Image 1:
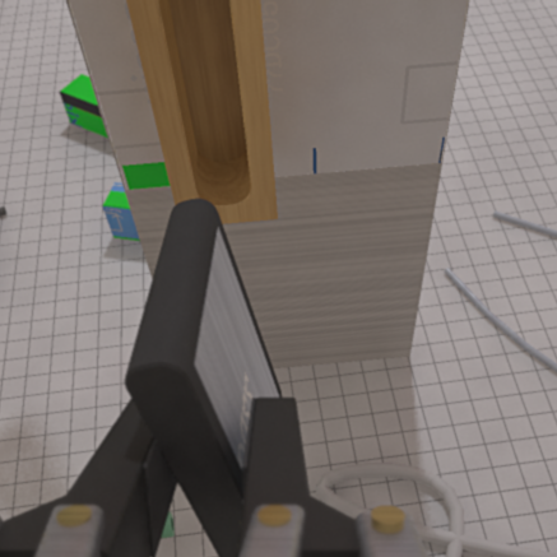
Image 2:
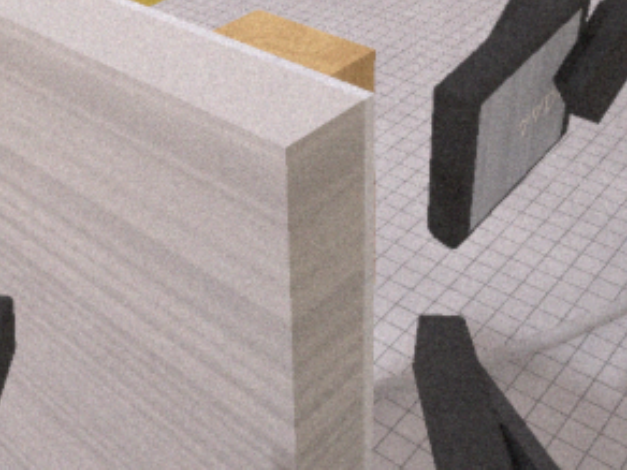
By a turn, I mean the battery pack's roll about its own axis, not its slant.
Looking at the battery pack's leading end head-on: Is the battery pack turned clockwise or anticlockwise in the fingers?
Clockwise

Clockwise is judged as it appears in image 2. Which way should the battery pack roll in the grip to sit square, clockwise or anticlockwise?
Anticlockwise
